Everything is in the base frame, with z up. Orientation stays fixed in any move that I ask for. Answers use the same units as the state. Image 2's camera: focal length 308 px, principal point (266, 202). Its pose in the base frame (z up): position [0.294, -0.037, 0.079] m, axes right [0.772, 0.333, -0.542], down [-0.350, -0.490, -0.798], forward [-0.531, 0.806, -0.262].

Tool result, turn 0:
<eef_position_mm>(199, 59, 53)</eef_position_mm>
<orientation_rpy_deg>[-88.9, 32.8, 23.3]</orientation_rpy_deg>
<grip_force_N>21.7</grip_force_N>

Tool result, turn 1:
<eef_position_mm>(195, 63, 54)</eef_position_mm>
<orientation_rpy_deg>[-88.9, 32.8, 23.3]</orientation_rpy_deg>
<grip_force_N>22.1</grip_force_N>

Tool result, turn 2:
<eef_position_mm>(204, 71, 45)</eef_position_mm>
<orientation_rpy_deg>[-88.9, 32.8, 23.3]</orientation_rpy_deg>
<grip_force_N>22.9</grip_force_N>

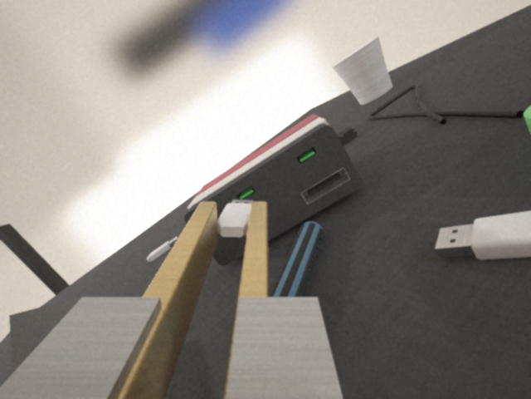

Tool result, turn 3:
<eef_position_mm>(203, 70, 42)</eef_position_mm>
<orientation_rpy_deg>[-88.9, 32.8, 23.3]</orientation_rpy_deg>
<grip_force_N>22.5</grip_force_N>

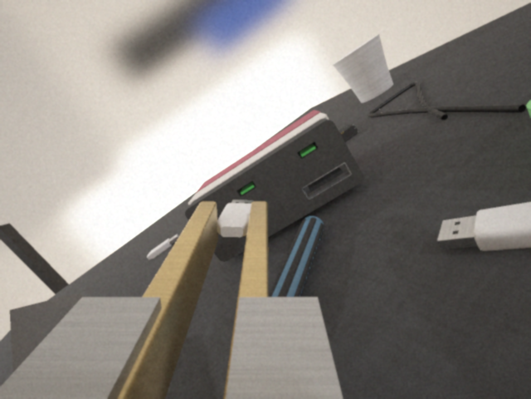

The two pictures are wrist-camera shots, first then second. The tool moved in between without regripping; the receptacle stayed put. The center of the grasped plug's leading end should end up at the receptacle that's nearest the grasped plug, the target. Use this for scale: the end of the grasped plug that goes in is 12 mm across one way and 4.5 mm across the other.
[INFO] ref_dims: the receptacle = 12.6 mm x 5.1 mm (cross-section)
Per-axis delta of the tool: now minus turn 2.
(-1, -1, -3)

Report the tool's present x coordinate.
203 mm
